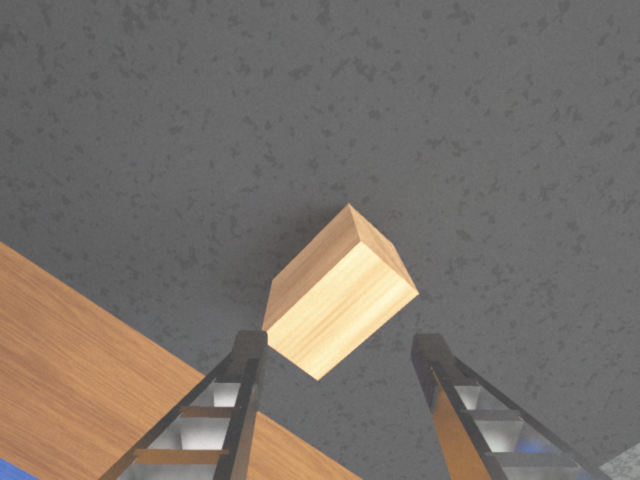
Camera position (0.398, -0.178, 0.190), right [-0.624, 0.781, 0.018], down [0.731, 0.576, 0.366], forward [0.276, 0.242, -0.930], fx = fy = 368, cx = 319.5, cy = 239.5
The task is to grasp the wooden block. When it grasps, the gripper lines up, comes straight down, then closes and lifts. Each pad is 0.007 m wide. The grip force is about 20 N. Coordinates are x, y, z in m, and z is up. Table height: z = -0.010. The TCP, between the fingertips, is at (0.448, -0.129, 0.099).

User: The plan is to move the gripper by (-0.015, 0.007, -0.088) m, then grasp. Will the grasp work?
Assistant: No.

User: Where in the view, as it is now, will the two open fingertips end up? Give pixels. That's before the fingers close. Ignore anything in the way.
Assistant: (315, 223) and (398, 225)

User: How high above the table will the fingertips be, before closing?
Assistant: 0.020 m
